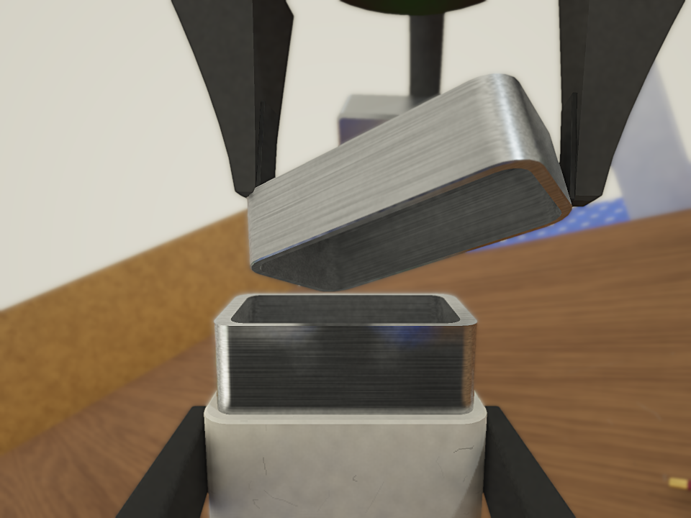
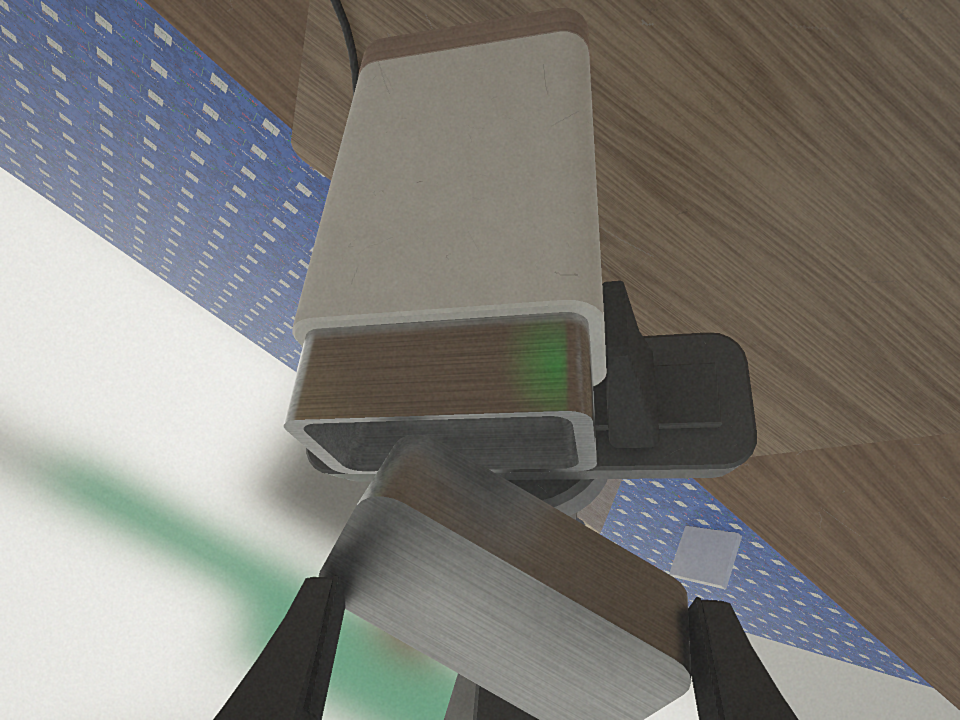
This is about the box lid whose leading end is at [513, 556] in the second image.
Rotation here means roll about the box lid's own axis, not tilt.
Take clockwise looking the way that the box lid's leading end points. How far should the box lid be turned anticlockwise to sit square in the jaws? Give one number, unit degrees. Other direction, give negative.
25
